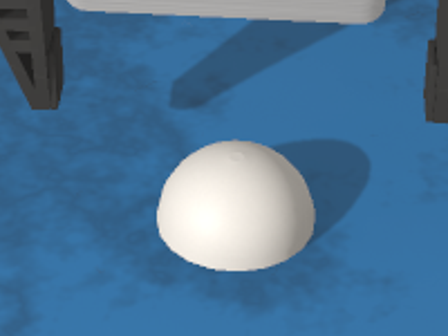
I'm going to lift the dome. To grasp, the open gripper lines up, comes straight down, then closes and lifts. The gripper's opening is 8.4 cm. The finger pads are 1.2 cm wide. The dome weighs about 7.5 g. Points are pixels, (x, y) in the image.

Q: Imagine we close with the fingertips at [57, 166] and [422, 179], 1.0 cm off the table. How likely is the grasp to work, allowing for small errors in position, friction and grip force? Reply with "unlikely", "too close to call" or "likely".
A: too close to call
